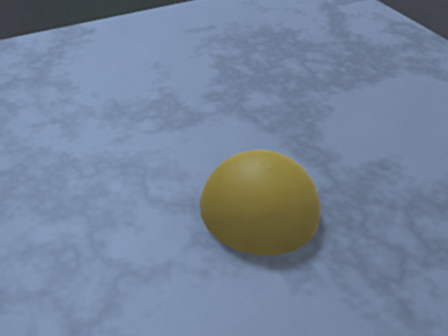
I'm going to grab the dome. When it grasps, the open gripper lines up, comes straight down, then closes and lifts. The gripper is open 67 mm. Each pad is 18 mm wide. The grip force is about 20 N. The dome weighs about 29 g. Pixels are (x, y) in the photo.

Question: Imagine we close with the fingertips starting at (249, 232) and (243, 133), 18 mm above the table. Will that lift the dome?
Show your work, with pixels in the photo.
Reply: Way in: clear.
The fingers overlap it by 11 mm from their tips.
They meet a corner or a slope.
That's too steep for friction to hold.
Answer: No.
